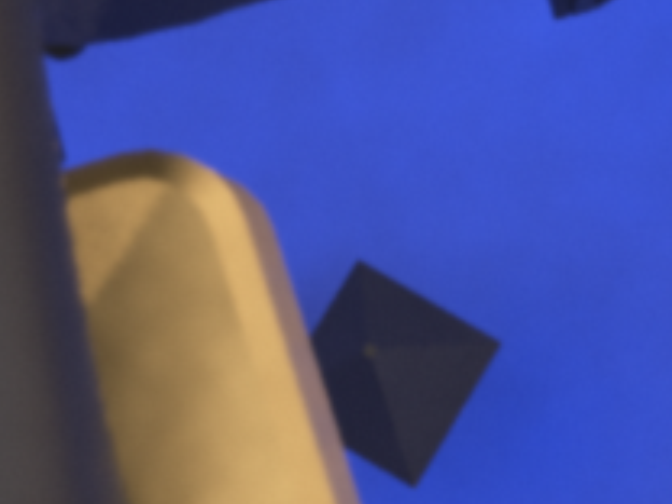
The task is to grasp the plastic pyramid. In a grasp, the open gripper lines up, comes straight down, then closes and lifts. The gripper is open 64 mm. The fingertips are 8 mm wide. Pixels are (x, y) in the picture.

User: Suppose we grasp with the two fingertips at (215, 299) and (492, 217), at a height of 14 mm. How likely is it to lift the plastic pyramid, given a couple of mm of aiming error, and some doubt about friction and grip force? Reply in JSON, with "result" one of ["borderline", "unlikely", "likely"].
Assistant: {"result": "unlikely"}
